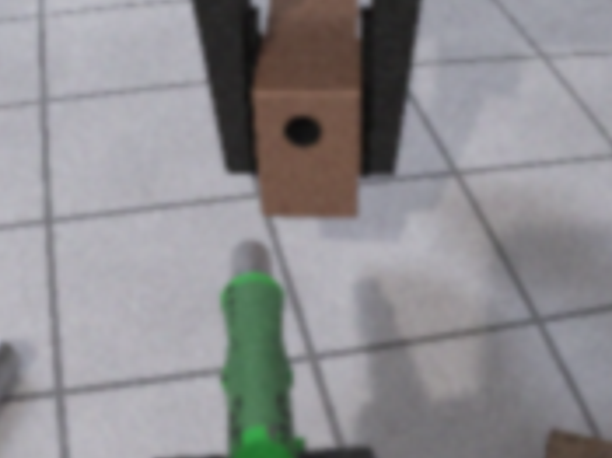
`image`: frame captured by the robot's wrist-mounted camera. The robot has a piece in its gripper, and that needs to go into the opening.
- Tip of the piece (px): (250,257)
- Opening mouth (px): (302,131)
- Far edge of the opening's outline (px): (300,147)
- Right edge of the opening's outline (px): (321,133)
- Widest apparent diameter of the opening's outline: 38 px
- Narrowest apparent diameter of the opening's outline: 32 px
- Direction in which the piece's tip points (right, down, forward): [-0.01, -0.54, 0.84]
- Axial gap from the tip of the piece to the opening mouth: 40.8 mm
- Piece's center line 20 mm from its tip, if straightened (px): (234,369)
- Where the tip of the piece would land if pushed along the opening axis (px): (272,99)
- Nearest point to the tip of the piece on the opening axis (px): (289,293)
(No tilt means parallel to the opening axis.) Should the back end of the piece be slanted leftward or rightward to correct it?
It should be slanted leftward.
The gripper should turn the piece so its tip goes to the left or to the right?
So the tip goes to the right.
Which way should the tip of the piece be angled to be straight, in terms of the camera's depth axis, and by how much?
Toward the camera, 9°
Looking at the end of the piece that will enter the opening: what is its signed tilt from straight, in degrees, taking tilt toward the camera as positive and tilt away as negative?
-9°
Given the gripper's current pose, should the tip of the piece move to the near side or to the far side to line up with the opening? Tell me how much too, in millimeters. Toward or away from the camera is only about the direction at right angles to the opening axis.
5.9 mm to the far side
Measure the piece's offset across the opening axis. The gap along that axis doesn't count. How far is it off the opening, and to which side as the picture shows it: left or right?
5.8 mm to the left
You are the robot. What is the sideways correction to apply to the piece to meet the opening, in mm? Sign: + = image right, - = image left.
+5.8 mm
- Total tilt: 11°
